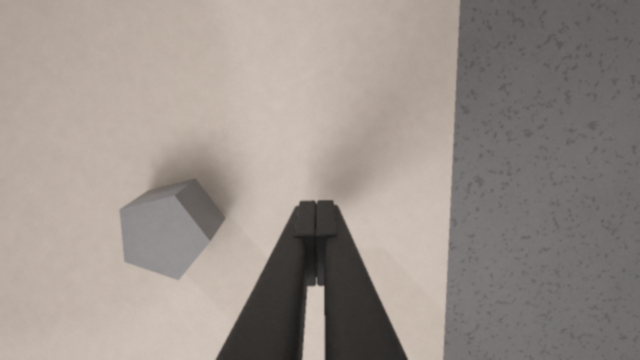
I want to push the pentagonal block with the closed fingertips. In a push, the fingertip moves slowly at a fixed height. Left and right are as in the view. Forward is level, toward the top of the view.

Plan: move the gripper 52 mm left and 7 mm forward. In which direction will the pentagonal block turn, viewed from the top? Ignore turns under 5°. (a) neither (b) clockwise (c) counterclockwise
c
